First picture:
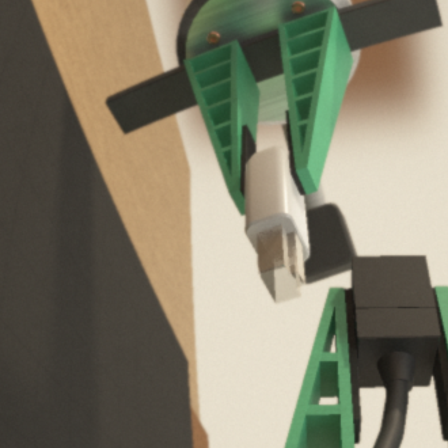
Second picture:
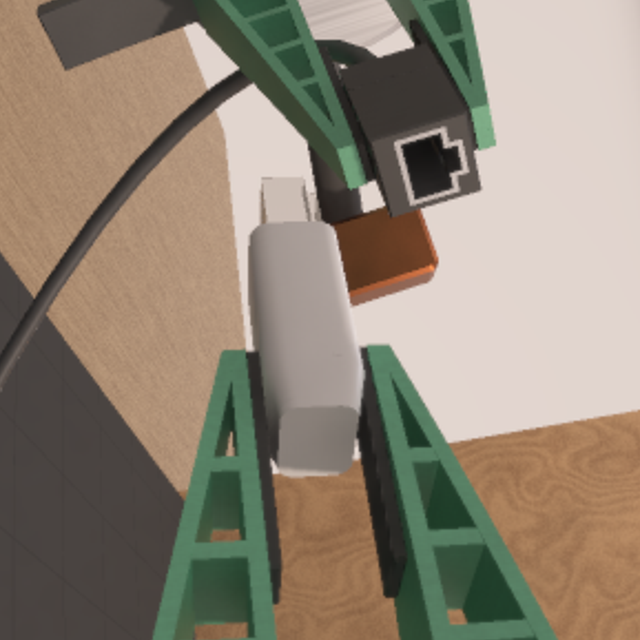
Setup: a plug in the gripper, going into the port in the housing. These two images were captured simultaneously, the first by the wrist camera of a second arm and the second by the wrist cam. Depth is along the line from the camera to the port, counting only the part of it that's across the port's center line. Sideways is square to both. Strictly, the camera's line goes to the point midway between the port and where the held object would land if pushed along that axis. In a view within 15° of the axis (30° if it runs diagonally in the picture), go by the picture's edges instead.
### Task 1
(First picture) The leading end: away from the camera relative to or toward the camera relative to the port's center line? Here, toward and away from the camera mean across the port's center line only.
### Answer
Away
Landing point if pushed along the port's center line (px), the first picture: x=279, y=295
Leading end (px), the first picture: x=280, y=285
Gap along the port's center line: 3.2 mm
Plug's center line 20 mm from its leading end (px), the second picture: x=294, y=288
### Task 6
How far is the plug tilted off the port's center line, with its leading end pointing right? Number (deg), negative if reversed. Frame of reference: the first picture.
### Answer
3.7
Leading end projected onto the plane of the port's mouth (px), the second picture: x=277, y=193
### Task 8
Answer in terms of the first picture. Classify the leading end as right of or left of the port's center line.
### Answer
Left
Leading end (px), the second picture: x=280, y=205
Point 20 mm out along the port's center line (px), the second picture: x=461, y=241
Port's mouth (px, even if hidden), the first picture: x=386, y=281
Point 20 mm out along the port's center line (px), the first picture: x=379, y=226
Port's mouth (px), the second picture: x=427, y=166
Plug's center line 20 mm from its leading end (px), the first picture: x=277, y=231
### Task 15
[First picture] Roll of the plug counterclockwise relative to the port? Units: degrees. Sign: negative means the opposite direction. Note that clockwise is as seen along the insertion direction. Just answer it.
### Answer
-18.0
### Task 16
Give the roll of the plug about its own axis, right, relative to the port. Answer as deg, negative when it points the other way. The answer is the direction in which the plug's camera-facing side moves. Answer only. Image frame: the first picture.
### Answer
-18.0
